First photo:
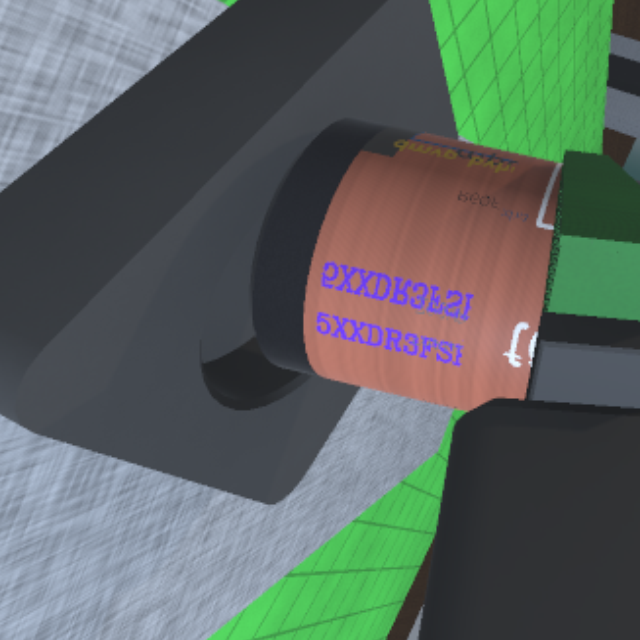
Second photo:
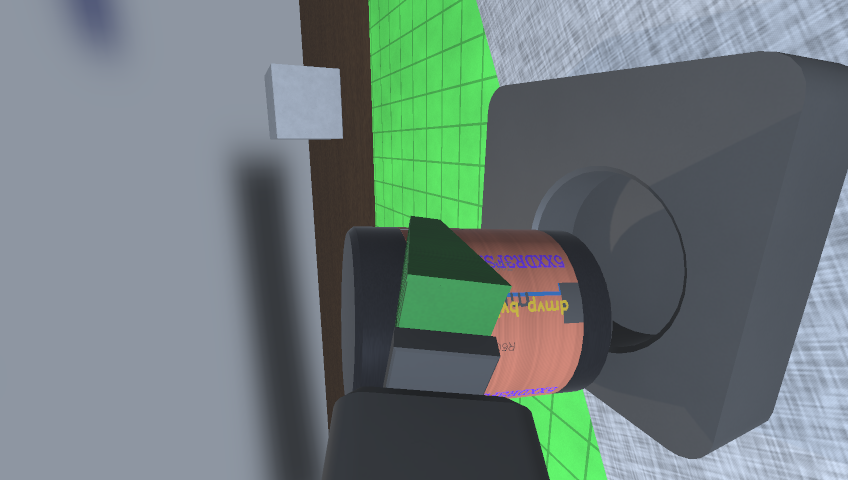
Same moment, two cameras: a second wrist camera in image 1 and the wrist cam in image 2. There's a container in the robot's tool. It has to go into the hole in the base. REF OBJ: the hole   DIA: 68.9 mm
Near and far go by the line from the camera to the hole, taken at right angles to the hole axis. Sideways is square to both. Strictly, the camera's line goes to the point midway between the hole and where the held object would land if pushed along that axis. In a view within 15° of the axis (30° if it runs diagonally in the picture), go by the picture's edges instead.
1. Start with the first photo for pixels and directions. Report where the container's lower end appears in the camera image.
(324, 238)
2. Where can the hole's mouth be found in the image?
(314, 283)
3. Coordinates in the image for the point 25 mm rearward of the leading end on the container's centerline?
(418, 259)
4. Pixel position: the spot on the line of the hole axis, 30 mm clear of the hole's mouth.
(404, 323)
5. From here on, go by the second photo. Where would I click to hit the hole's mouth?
(592, 259)
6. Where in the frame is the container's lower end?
(559, 308)
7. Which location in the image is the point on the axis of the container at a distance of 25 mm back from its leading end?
(504, 310)
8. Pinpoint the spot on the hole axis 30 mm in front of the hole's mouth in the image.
(532, 269)
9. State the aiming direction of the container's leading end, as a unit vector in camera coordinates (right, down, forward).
[0.96, 0.01, 0.26]
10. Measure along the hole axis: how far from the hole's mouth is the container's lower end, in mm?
7.8 mm
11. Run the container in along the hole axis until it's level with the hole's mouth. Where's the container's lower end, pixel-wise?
(573, 304)
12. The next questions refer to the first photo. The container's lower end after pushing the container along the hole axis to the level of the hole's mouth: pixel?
(299, 227)
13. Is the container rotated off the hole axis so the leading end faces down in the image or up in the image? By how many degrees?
10° down
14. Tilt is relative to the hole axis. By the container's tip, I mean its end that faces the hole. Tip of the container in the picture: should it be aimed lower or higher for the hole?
higher
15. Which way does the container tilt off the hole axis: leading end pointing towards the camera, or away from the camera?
Towards
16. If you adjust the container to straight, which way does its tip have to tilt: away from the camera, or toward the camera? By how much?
Away from the camera, 7 degrees
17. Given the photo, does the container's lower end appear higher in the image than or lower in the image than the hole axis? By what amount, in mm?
12.0 mm higher
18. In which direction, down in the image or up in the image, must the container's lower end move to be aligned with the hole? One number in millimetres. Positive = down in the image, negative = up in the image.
12.0
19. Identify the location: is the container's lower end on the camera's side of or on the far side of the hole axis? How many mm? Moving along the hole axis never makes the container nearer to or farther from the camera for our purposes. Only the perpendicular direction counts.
19.4 mm to the camera's side
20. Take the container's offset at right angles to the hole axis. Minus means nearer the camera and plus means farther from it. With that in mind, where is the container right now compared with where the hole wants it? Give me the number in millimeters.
-19.4 mm
